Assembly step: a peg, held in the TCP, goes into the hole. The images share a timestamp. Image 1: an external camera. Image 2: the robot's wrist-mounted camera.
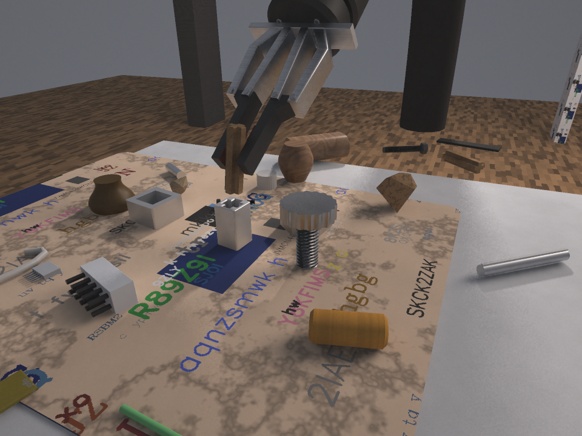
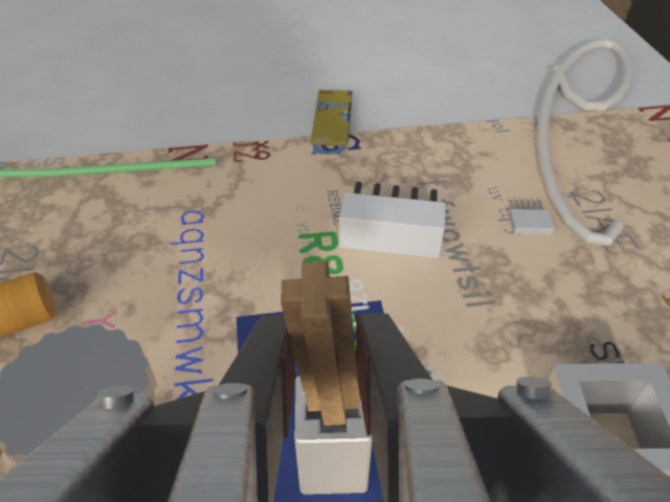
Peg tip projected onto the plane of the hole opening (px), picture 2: [334, 416]
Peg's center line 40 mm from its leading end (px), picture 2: [319, 315]
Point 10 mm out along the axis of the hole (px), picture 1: [231, 191]
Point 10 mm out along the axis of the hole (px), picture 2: [332, 386]
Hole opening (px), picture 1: [232, 203]
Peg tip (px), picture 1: [233, 191]
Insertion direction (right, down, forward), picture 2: [0.00, 0.69, 0.72]
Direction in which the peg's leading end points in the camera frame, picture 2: [0.07, 0.63, 0.78]
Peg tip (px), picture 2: [334, 400]
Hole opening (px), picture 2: [332, 405]
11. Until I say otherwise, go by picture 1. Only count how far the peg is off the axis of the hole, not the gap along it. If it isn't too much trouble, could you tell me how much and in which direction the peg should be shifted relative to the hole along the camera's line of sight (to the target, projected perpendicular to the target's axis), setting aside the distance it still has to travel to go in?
3 mm toward the camera
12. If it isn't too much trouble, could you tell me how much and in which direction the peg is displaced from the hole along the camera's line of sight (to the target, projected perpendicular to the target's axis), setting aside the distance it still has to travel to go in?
3 mm away from the camera
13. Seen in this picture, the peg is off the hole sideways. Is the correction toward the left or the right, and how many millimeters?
Toward the left, 2 mm
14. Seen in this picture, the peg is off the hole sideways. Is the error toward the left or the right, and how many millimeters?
Toward the right, 2 mm
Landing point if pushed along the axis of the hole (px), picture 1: [234, 201]
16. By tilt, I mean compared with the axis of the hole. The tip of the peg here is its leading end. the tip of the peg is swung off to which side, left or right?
left
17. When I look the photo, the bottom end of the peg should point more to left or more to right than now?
right
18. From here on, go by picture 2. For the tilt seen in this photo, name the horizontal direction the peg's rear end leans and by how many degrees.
Left, 4°
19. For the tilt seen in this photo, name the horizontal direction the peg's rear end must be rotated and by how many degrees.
Right, 4°
